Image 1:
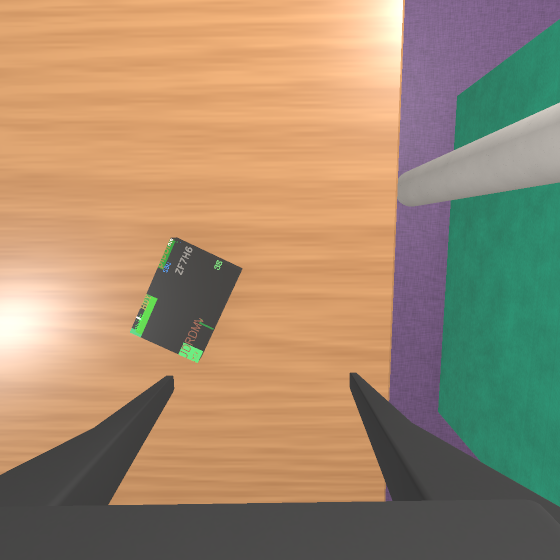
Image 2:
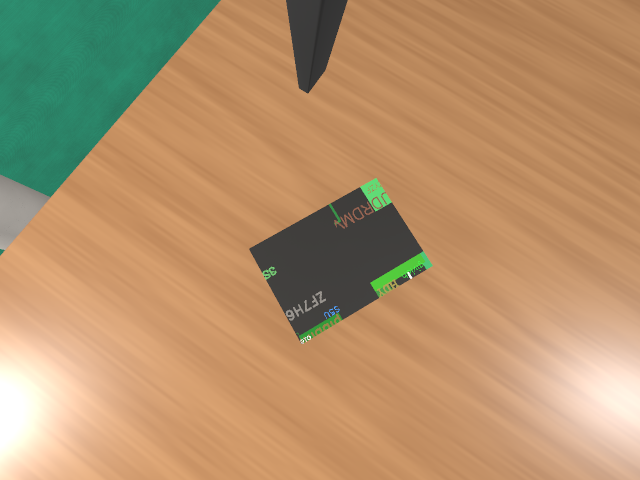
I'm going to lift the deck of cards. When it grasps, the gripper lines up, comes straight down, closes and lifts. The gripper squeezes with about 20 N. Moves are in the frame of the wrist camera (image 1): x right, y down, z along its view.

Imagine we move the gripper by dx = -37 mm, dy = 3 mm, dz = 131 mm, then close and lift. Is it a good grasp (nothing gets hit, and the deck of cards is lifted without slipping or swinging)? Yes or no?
No

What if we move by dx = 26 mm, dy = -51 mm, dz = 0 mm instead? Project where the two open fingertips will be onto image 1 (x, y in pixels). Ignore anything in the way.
(231, 269) and (406, 266)

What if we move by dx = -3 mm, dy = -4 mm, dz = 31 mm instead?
(185, 357) and (332, 355)

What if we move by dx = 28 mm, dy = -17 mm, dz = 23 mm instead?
(241, 336) and (395, 333)

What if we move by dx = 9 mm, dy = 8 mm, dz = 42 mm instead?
(212, 376) and (351, 374)

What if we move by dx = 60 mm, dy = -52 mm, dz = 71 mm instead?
(298, 270) and (420, 268)

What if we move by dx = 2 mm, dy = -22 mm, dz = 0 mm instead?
(179, 334) and (354, 331)

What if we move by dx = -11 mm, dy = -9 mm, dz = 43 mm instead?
(176, 344) and (314, 341)

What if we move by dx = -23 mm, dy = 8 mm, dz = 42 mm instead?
(155, 374) and (294, 372)
